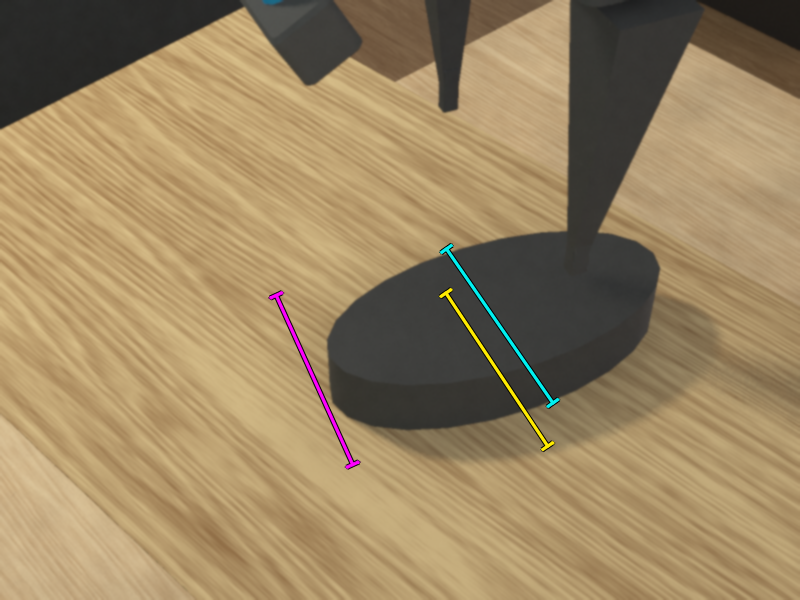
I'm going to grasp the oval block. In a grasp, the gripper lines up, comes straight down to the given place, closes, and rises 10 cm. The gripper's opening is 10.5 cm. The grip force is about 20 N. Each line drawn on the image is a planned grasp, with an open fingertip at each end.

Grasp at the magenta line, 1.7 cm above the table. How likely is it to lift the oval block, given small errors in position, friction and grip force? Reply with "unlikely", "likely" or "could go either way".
unlikely
